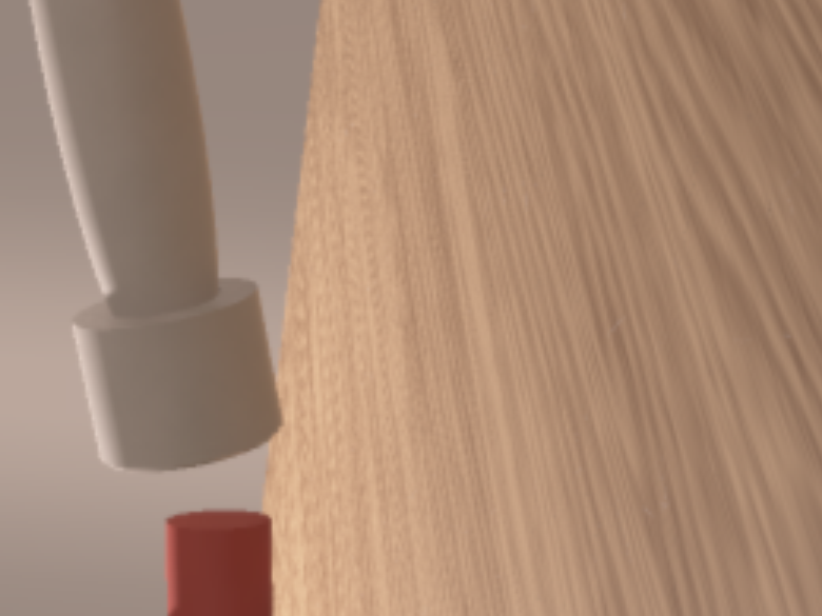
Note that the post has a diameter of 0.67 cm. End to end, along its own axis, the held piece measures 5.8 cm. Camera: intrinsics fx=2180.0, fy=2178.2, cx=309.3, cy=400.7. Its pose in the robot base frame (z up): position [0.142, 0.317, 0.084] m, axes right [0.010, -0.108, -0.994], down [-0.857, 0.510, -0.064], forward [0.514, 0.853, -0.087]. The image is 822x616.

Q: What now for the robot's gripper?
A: Tilt the held piece's back end 9° to the right and 7° further from the camera, pivoting on its leading end. Move the held piece 1.5 mm to the right and 0.9 mm nearer to the camera. Then guide it straight on.
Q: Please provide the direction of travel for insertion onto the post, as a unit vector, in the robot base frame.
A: [-0.78, 0.61, -0.09]
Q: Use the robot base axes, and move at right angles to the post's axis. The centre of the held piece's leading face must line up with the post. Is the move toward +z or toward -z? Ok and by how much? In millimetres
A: -z, 1.5 mm
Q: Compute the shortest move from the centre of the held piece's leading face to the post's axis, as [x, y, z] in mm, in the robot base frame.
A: [-0.5, -0.9, -1.5]
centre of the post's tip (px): (218, 519)
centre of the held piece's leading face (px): (192, 443)
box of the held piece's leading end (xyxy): [101, 414, 283, 473]
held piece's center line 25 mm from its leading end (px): (114, 48)
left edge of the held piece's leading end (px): (101, 459)
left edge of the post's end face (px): (165, 520)
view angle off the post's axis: 80°
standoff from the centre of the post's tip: 4.7 mm
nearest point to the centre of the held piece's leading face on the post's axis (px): (216, 444)
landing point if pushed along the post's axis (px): (194, 517)
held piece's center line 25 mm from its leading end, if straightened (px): (182, 40)
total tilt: 12°
